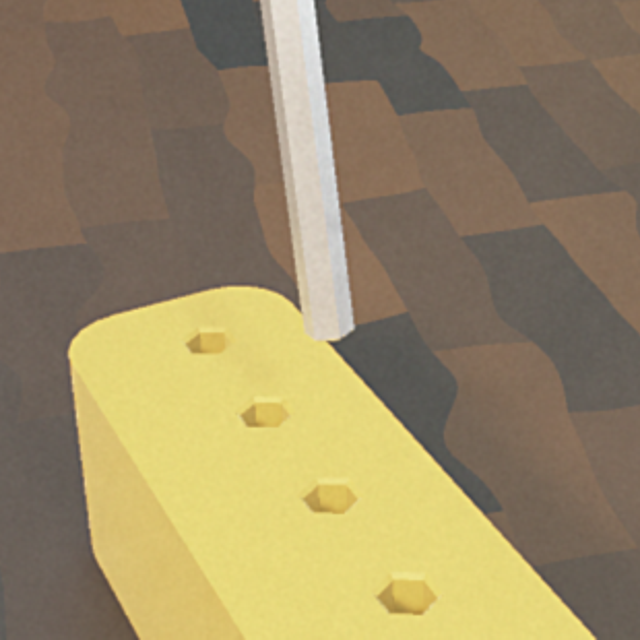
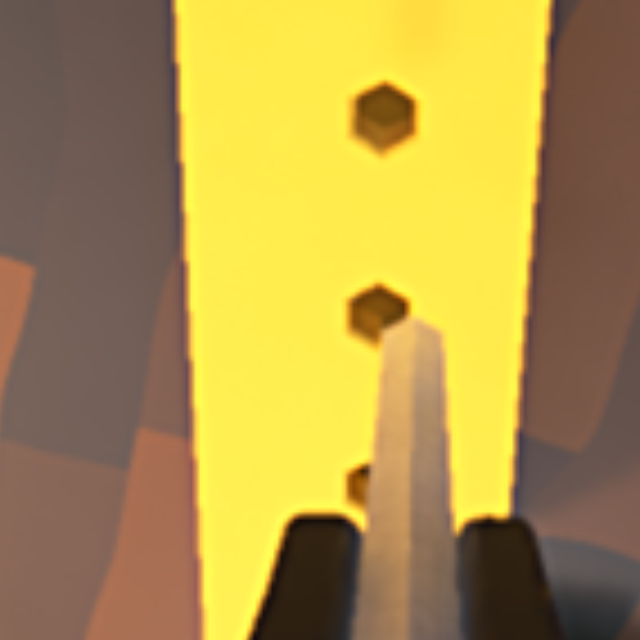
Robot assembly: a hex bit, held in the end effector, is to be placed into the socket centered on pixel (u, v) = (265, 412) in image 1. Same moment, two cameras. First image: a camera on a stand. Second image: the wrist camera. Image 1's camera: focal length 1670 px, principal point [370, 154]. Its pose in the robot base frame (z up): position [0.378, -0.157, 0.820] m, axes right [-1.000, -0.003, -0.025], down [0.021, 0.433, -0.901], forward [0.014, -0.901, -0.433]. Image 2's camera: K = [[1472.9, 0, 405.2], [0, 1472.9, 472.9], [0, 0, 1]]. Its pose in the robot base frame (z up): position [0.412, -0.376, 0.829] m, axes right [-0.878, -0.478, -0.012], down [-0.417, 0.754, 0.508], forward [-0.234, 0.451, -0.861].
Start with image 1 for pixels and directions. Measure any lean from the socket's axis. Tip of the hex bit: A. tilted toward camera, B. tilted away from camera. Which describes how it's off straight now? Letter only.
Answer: A

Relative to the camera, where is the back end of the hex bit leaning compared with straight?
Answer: Away from the camera

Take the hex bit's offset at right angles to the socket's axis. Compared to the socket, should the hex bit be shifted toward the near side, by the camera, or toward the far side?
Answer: Toward the far side, 11.9 mm.

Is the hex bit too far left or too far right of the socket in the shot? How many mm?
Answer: Right, 8.5 mm

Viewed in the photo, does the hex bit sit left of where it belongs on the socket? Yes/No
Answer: No

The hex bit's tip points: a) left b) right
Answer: b

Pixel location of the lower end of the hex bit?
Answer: [329, 333]

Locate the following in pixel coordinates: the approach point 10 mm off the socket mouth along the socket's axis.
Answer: [261, 346]

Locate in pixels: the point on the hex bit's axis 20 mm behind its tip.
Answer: [309, 174]

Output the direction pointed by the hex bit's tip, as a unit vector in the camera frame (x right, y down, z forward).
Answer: [0.11, 0.95, 0.27]

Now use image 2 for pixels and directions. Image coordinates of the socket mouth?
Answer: [384, 117]

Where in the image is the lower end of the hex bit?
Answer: [413, 347]

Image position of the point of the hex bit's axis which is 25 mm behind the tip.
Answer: [411, 439]

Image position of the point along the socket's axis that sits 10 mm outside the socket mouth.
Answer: [381, 152]

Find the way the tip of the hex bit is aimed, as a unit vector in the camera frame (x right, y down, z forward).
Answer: [0.01, -0.34, 0.94]

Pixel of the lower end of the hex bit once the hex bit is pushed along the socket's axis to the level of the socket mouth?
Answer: [415, 263]

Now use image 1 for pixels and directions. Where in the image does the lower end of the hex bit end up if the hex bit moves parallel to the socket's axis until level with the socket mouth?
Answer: [335, 462]

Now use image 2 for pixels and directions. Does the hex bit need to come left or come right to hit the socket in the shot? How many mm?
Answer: Left, 3.5 mm

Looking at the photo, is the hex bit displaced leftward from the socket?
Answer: No
